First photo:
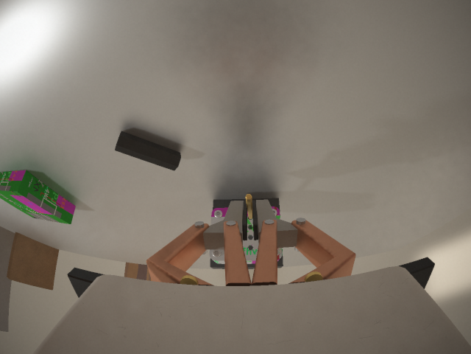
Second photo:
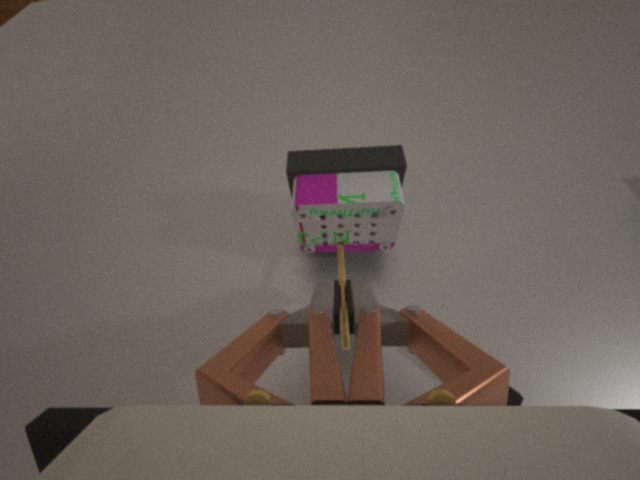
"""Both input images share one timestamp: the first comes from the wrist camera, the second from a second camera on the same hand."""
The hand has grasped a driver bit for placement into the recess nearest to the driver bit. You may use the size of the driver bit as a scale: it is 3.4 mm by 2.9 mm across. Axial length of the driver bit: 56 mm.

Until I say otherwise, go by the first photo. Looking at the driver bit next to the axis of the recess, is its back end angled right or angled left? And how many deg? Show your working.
Tip at (250, 217)
50 mm back along its center line: (248, 199)
If it were straight, that would be at (249, 187)
The difference has a component of 1.1 px left
At about 1.86 px/mm, that's 1.1 / 1.86 = 0.6 mm
Its back end leans asin(0.6 / 50) = 1° that way, so its tip points right
Final answer: Left, 1°
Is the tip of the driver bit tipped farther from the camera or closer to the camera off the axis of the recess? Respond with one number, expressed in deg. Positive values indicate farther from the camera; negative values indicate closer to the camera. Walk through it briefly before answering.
If it were straight, the driver bit would be seen about 19° from end-on
It's seen about 11° from end-on
Its back end leans 19 - 11 = 8° closer to the camera, so its tip points farther from the camera
Final answer: 8
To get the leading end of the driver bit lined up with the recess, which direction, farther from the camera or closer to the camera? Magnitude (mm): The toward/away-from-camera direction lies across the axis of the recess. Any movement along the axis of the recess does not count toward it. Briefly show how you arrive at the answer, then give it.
The first photo: tip at (250, 217), recess at (250, 217)
The second photo: tip at (340, 246), recess at (340, 243)
Let g be the gap along the axis, d the offset away from the first photo's camera, and s the offset to the right in the first photo
s ≈ 0.2 mm
In the first photo it looks 0.2 mm out along the axis: 0.32 g + 0.95 d = 0.2
In the second photo it looks 1.4 mm out along the axis: 0.84 g + 0.55 d = 1.4
Solving: g = 2.0 mm, d = -0.5 mm
Final answer: Farther, 0.5 mm
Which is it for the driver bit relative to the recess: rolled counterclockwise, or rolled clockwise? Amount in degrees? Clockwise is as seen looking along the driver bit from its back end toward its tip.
Hard to tell from this view: somewhere between 38° clockwise and 18° counterclockwise. A closer look or another angle would help.
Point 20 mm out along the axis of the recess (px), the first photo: (249, 207)
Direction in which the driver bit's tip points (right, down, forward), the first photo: [0.10, 0.39, 0.92]
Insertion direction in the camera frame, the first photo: [0.08, 0.52, 0.85]
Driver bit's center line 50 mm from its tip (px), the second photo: (345, 334)
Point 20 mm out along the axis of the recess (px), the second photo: (341, 276)
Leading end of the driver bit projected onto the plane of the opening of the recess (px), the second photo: (340, 243)
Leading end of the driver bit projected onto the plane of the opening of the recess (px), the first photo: (250, 217)
